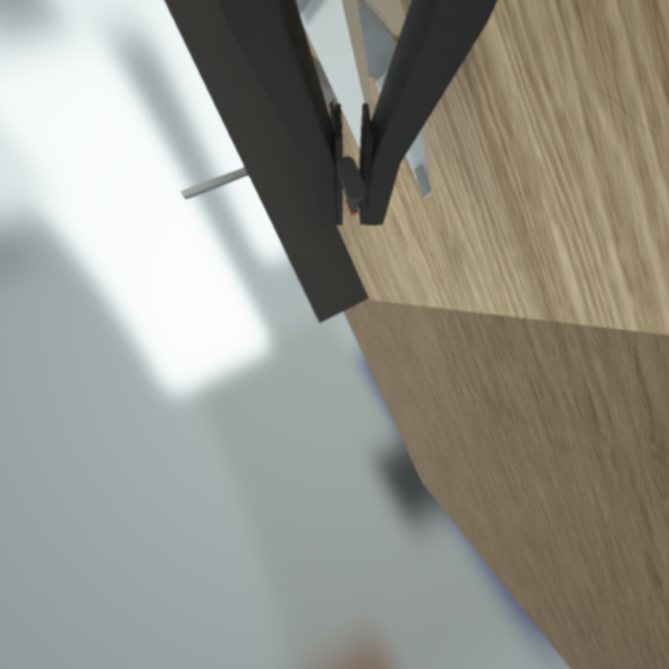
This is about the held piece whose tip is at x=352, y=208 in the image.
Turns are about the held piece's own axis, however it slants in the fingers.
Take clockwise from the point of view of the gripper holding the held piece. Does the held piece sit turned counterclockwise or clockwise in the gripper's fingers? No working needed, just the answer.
counterclockwise
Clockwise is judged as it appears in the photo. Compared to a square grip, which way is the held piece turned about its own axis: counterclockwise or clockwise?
counterclockwise
